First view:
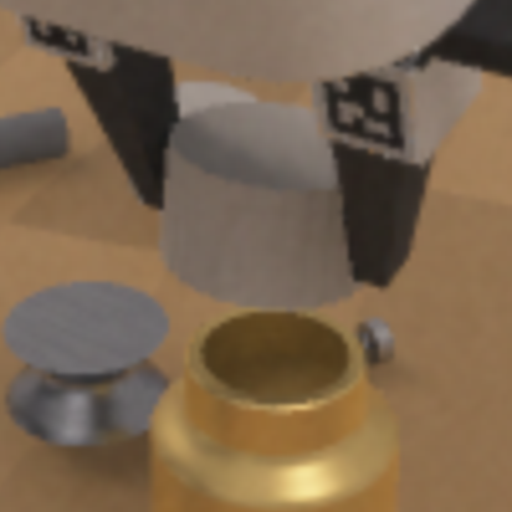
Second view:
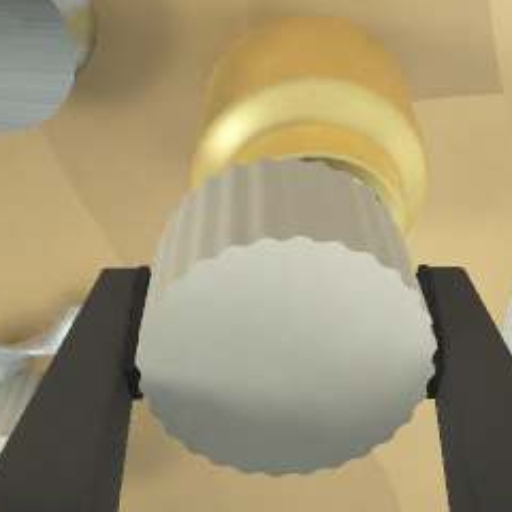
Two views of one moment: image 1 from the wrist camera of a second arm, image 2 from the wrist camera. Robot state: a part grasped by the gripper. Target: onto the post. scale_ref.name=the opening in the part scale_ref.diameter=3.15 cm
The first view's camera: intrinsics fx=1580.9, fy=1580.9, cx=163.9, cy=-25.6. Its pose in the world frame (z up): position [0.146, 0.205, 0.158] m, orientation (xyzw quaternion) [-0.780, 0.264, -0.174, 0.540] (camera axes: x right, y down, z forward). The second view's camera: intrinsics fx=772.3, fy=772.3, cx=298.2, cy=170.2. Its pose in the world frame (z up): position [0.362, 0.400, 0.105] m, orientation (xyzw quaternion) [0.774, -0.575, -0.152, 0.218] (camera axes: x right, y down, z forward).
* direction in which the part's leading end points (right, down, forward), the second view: [-0.06, -0.43, 0.90]
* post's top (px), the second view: [313, 235]
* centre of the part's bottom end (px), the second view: [281, 270]
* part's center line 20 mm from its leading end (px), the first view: [276, 148]

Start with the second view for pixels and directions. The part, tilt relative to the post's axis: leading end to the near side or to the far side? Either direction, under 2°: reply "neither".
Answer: far side

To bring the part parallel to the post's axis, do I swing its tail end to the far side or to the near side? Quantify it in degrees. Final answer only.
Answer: far side, 5°
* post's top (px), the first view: [275, 352]
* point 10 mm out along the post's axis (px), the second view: [315, 274]

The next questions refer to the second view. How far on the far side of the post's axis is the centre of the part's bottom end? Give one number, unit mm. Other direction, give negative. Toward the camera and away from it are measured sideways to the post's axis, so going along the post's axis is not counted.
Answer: -4.4
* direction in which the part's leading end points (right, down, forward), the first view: [-0.07, 0.95, 0.31]
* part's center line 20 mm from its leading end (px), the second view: [287, 362]
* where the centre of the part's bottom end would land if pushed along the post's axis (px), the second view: [281, 213]
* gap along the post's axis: 14.5 mm
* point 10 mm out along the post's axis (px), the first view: [275, 301]
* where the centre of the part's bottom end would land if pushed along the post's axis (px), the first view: [263, 330]
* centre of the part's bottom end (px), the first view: [264, 256]
